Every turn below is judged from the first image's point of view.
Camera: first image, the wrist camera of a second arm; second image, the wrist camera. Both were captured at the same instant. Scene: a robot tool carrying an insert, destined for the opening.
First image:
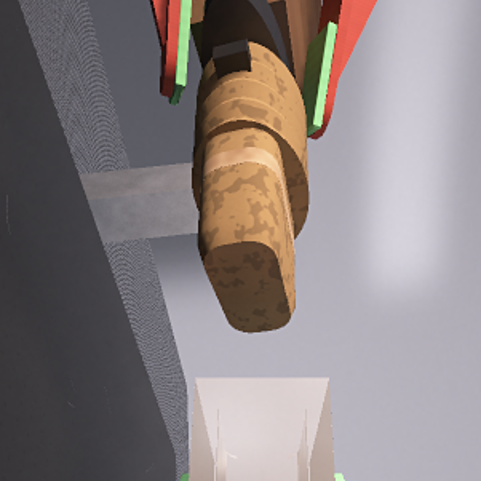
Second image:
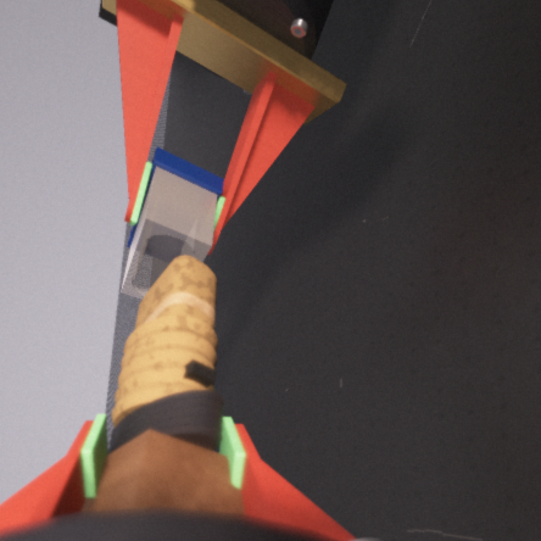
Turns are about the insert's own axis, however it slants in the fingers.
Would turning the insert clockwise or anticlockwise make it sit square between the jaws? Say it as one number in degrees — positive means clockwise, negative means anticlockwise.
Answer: 31
